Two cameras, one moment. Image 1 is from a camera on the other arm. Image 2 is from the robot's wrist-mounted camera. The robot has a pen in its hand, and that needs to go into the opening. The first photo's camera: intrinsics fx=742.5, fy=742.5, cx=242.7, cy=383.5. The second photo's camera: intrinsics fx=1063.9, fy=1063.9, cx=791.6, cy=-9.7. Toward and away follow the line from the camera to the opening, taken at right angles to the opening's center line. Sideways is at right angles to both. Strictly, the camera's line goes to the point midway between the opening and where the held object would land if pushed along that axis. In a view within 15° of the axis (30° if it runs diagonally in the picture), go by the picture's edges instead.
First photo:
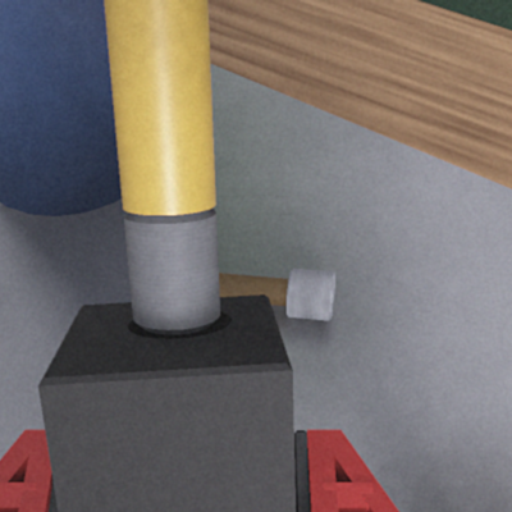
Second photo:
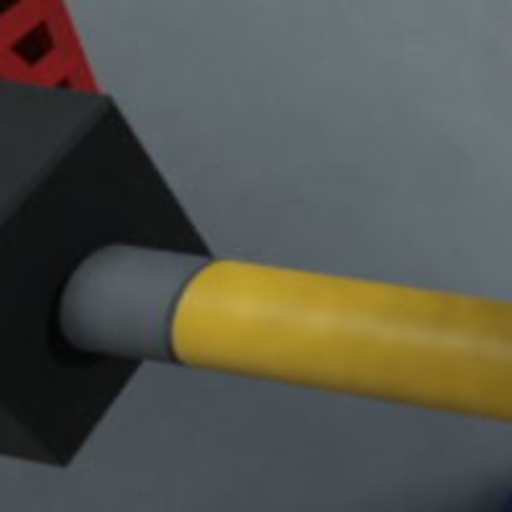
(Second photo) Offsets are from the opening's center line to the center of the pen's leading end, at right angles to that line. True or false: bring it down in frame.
True

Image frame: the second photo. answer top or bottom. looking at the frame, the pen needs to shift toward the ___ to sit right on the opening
bottom

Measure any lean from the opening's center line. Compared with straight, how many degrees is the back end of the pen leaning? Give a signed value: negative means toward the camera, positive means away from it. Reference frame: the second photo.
-3°

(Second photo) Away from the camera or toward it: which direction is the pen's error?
Toward the camera.

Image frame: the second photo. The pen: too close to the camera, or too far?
Too close
